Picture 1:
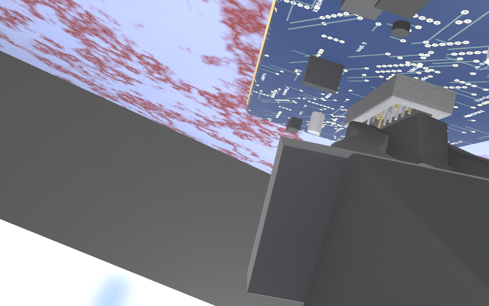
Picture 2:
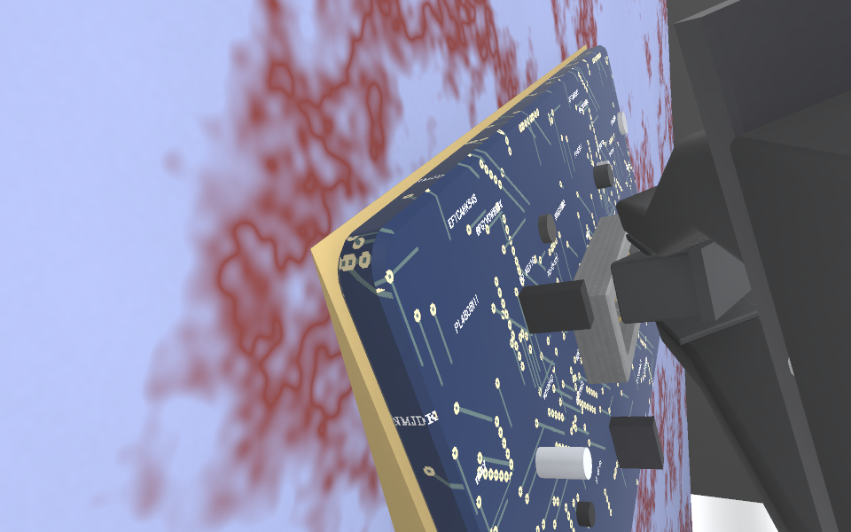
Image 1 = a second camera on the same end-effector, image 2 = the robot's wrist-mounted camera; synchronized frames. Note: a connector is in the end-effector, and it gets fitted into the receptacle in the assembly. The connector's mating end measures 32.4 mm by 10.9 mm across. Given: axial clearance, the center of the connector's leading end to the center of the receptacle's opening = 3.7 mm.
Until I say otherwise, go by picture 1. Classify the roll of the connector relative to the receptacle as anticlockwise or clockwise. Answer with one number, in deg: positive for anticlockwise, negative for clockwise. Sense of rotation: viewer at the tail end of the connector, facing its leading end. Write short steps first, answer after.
Across its leading end, its midline runs from (379, 129) to (405, 139)
Matched to the receptacle, that would run from (376, 131) to (408, 137)
So it's rolled about 17° clockwise
Answer: -17

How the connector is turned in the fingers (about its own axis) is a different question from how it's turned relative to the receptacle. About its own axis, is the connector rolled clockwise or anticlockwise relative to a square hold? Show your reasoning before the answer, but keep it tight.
Across its leading end, its midline runs from (379, 129) to (405, 139)
Square in the fingers, that would run from (376, 131) to (408, 137)
So it's rolled about 17° clockwise
Answer: Clockwise

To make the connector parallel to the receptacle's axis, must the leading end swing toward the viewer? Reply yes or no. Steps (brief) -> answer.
Leading end at (392, 134)
10 mm back along its center line: (391, 163)
If it were straight, that would be at (385, 163)
The difference has a component of 1.0 px toward the viewer
At about 0.68 px/mm, that's 1.0 / 0.68 = 1.5 mm
Its tail end leans asin(1.5 / 10) = 9° that way, so its leading end points away from the viewer
Answer: Yes

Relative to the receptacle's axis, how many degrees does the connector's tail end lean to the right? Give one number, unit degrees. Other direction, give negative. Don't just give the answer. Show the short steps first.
Leading end at (392, 134)
10 mm back along its center line: (391, 163)
If it were straight, that would be at (385, 163)
The difference has a component of 5.7 px to the right
At about 3.38 px/mm, that's 5.7 / 3.38 = 1.7 mm
Its tail end leans asin(1.7 / 10) = 10° that way, so its leading end points to the left
Answer: 10
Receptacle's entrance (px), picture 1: (388, 121)
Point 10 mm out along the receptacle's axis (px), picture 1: (381, 150)
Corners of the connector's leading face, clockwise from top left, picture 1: (346, 143), (420, 111), (449, 123), (370, 151)
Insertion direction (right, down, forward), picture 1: [0.29, -0.95, 0.14]
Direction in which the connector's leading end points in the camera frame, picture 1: [0.17, -0.93, 0.33]
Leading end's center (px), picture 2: (649, 276)
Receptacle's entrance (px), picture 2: (631, 287)
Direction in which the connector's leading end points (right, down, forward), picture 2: [-0.74, 0.14, 0.66]
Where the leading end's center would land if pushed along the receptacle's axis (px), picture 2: (629, 278)
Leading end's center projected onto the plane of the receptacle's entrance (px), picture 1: (394, 123)

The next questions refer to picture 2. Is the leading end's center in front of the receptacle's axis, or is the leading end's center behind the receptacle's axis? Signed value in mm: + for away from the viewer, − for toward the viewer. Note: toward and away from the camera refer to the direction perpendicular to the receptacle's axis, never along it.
-1.1
